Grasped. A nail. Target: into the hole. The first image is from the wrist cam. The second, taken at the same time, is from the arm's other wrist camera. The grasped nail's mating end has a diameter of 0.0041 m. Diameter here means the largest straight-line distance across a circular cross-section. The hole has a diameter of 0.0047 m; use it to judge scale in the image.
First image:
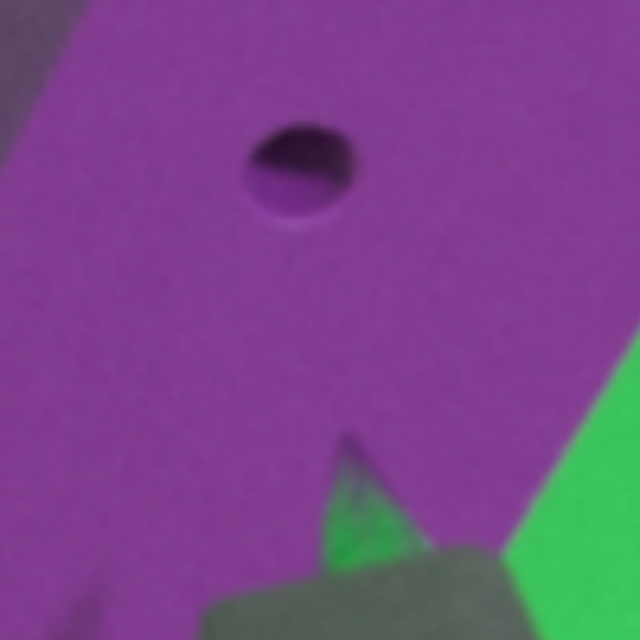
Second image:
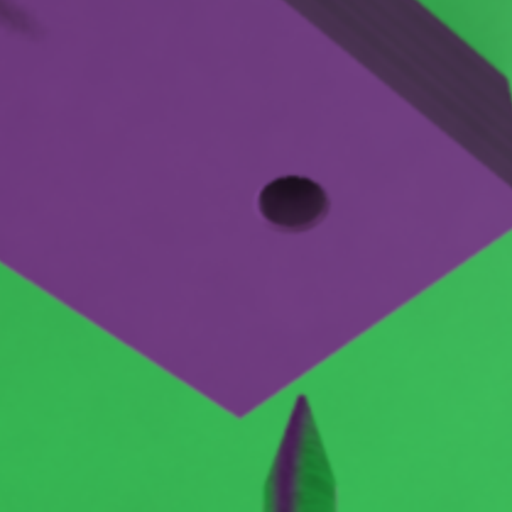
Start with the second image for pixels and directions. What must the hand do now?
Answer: Swing the nail's tail end 3° right, pivoting on its tip. Then push it straight in.
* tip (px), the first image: (347, 437)
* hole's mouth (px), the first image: (301, 176)
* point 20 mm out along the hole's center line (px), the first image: (367, 516)
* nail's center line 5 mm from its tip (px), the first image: (367, 539)
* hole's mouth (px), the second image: (291, 204)
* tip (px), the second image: (301, 397)
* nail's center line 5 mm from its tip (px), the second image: (300, 471)
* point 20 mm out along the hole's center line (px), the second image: (300, 457)
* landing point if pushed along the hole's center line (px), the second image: (294, 203)
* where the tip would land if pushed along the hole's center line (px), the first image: (296, 173)
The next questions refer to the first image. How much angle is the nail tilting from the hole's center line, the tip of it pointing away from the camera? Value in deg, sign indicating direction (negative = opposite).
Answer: -3
